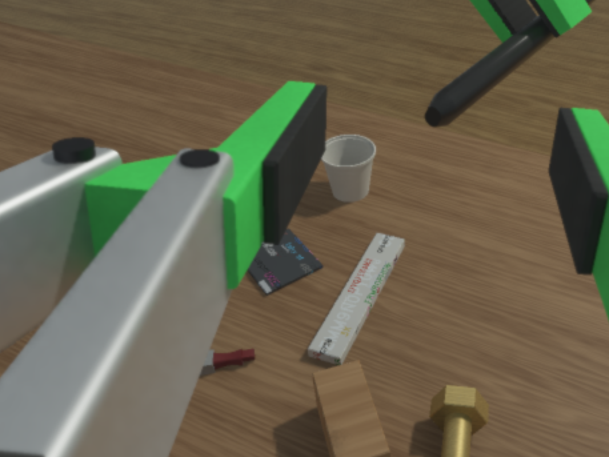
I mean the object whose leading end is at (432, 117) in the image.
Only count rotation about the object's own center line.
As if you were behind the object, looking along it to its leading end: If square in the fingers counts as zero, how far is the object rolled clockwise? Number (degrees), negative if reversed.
17
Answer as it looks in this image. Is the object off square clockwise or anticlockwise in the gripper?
anticlockwise
